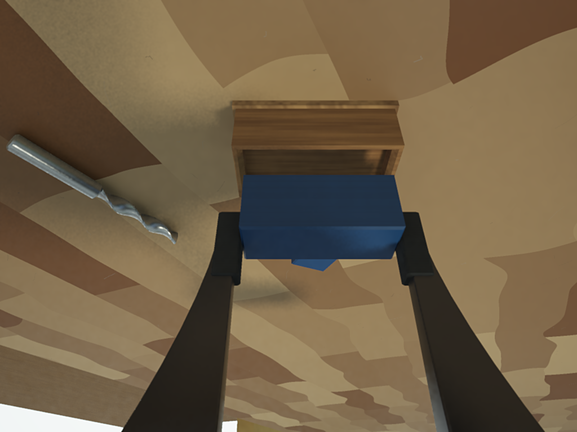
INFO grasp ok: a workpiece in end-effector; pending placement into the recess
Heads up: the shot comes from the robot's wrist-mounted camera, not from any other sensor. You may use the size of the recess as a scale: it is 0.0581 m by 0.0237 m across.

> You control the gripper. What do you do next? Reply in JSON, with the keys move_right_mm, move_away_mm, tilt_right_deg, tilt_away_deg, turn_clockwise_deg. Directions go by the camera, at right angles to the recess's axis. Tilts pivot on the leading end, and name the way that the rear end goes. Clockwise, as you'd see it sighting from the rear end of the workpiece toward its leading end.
{"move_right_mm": -0.1, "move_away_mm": 1.2, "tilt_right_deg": 0, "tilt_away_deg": 0, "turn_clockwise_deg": 0}
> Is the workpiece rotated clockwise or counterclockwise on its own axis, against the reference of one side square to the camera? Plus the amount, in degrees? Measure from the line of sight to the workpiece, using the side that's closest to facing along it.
Clockwise, 6 degrees
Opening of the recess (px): [315, 174]
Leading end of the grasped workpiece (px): [316, 191]
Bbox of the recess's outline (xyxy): [242, 153, 392, 192]
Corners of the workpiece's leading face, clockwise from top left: [246, 174], [391, 174], [380, 206], [250, 206]
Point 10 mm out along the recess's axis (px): [316, 192]
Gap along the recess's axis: 10.4 mm
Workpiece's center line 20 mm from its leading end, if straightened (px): [319, 234]
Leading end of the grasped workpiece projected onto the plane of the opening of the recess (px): [315, 172]
